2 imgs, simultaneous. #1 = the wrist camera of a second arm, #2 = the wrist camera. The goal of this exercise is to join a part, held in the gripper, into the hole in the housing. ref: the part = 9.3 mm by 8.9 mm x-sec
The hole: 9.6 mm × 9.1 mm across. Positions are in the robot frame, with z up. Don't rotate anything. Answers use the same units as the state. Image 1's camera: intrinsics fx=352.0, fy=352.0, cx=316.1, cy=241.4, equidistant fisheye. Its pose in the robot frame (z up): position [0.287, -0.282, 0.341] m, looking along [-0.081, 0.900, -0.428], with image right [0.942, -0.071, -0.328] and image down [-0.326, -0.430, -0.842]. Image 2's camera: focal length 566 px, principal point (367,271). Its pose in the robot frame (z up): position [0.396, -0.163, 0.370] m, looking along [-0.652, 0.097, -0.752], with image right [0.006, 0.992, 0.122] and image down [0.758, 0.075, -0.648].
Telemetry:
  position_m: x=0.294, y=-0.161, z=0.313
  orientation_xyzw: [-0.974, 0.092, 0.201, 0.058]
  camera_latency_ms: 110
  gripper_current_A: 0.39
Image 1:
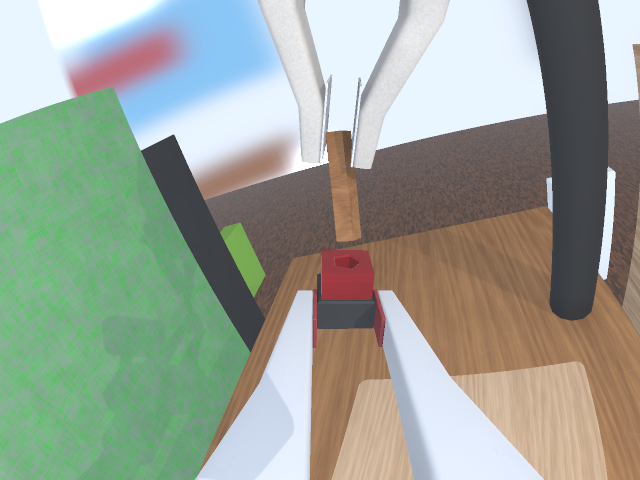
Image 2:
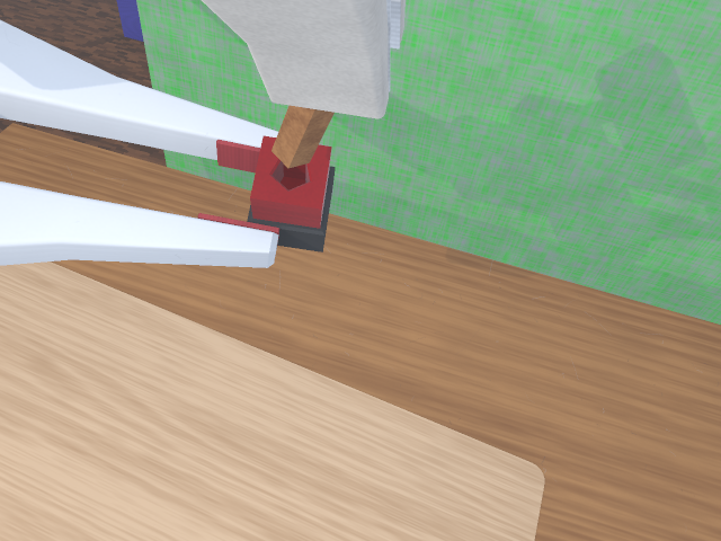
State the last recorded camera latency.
110 ms

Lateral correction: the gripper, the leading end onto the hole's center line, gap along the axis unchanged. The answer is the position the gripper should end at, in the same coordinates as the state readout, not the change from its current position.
x=0.294, y=-0.161, z=0.313
